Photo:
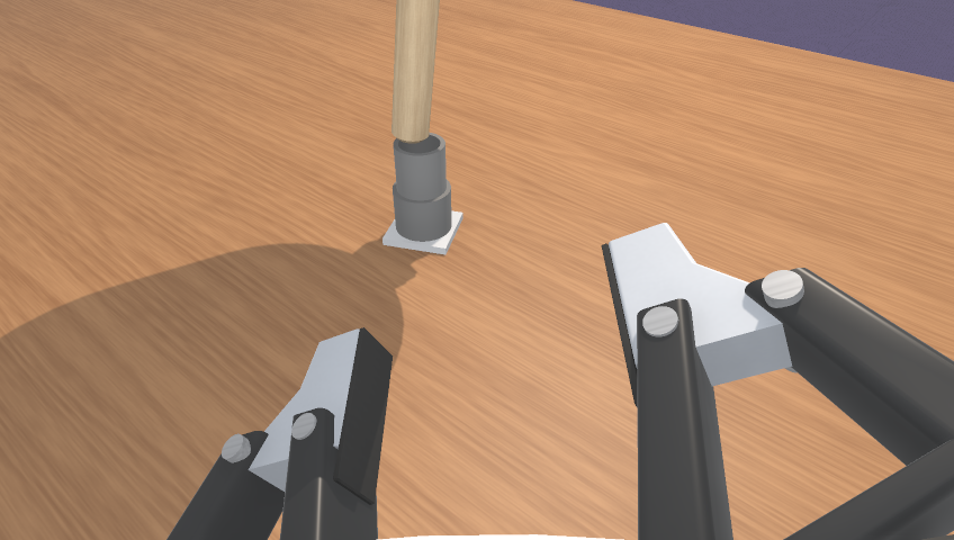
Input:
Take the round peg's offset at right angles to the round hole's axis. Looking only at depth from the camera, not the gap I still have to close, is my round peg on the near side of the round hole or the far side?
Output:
It's on the far side.
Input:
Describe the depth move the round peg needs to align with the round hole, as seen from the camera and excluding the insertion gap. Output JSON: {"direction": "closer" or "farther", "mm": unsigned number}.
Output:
{"direction": "closer", "mm": 4.7}
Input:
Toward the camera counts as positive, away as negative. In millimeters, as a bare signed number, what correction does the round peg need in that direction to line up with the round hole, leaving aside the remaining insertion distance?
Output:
4.7
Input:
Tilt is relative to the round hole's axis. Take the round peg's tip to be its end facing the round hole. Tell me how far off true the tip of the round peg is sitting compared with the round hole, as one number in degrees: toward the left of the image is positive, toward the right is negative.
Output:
6.5°
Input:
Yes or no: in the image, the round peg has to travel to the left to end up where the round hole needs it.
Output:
No
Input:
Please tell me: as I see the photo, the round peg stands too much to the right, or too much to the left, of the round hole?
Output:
Too much to the left
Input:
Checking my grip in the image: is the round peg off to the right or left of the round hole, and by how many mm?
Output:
Left, 3.7 mm
